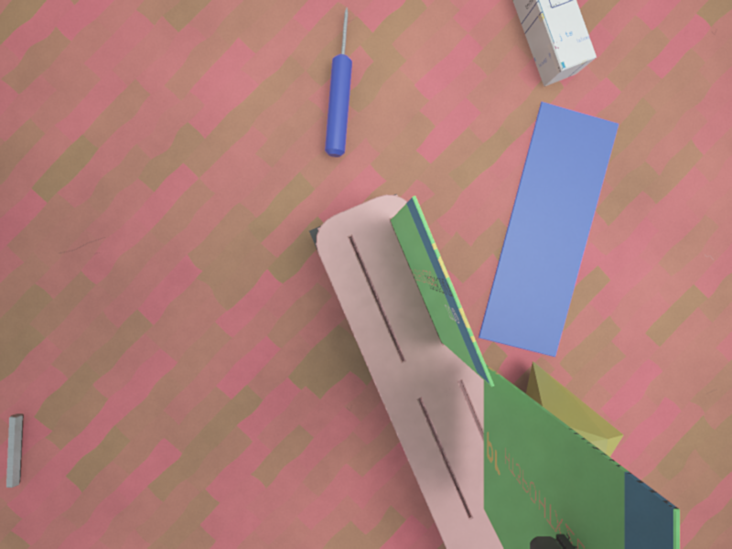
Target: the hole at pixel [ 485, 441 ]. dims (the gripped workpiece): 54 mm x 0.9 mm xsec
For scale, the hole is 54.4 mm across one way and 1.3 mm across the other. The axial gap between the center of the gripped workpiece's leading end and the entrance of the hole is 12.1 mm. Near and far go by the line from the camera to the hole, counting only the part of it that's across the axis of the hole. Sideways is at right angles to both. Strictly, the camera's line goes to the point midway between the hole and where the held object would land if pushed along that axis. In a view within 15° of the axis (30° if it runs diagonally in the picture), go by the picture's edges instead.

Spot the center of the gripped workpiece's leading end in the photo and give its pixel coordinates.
[484, 436]

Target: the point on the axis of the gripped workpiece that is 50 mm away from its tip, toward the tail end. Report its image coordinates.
[551, 527]

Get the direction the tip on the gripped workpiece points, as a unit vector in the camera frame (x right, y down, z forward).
[0.00, 0.00, 1.00]

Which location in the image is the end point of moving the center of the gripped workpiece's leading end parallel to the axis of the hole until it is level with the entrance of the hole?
[473, 422]

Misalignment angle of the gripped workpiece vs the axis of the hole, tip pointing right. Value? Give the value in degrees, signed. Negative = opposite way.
1

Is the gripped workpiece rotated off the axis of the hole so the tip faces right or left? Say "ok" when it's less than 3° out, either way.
ok

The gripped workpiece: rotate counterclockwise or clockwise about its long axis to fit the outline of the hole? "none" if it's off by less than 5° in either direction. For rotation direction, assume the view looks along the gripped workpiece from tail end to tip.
Counterclockwise

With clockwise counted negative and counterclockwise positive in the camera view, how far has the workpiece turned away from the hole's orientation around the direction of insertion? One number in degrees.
-23°

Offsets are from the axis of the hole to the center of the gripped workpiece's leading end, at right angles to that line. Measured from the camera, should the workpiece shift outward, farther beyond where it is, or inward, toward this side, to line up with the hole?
Outward

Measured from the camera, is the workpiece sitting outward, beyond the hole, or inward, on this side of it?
Inward

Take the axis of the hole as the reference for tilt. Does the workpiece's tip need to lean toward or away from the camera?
It needs to lean toward the camera.

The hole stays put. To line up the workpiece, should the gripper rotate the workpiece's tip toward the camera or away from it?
Rotate the tip 3° toward the camera.
